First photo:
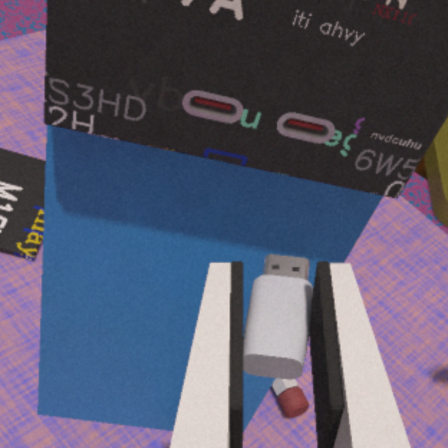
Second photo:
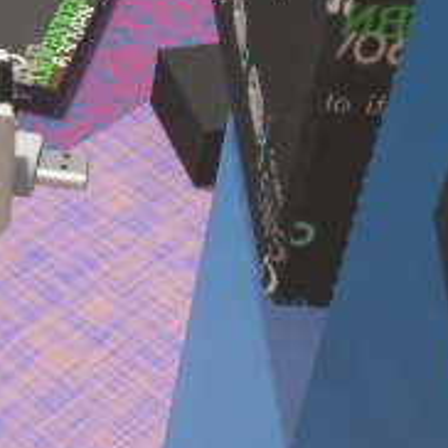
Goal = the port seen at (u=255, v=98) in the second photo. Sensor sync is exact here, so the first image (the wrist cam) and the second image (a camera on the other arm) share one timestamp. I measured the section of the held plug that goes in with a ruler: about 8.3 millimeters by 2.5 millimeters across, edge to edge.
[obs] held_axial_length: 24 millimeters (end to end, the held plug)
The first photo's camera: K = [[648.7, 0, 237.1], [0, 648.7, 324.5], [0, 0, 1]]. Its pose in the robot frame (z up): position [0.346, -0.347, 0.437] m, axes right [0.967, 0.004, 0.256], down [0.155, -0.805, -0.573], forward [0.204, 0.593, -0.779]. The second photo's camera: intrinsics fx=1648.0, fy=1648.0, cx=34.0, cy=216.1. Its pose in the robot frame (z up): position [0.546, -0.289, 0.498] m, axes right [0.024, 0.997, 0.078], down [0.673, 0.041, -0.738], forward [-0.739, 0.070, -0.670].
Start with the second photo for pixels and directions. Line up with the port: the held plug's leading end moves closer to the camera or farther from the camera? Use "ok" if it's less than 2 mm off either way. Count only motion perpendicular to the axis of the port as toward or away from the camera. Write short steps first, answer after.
The second photo: tip at (88, 173), port at (255, 98)
The first photo: tip at (287, 259), port at (305, 128)
Let g be the gap along the axis, d the offset away from the second photo's camera, and s the offset downward in the second photo
s ≈ 10.9 mm
In the second photo it looks 21.8 mm out along the axis: 0.98 g + 0.2 d - 0.01 s = 21.8
In the first photo it looks -5.6 mm across the axis (right is positive): -0.97 d + 0.26 s = -5.6
Solving: g = 20.6 mm, d = 8.7 mm
Answer: Closer
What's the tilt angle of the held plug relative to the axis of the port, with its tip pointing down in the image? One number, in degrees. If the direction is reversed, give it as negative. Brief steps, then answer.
Tip at (88, 173)
10 mm back along its center line: (15, 163)
If it were straight, that would be at (14, 170)
The difference has a component of 6.7 px up in the image
At about 7.38 px/mm, that's 6.7 / 7.38 = 0.9 mm
Its tail end leans asin(0.9 / 10) = 5° that way, so its tip points down in the image
Answer: 5
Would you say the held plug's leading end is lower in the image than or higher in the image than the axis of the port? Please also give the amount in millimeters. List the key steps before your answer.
Tip at (88, 173), port at (255, 98)
Gap along the axis ≈ 20.6 mm
Pushed straight in, it lands at (238, 179)
Its miss has a component of 81.8 px down in the image
Scale that way ≈ 7.5 px/mm
Offset = 81.8 / 7.5 = 10.9 mm
Answer: 10.9 mm lower
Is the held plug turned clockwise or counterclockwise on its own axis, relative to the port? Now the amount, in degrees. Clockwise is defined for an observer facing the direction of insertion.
15 degrees counterclockwise
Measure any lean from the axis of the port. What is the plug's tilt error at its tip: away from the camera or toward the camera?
The tip is off by 7° toward the camera.
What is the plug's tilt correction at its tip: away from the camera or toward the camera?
The tip needs 7° away from the camera.
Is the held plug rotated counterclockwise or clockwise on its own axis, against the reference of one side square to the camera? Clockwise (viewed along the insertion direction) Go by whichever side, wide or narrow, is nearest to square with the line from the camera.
Clockwise
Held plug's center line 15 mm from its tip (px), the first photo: (278, 322)
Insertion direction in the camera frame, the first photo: [0.00, -0.80, 0.59]
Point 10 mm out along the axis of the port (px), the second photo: (179, 95)
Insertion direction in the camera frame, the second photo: [1.00, 0.04, 0.07]
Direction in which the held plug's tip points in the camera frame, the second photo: [0.99, 0.14, -0.04]
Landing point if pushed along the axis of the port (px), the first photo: (283, 184)
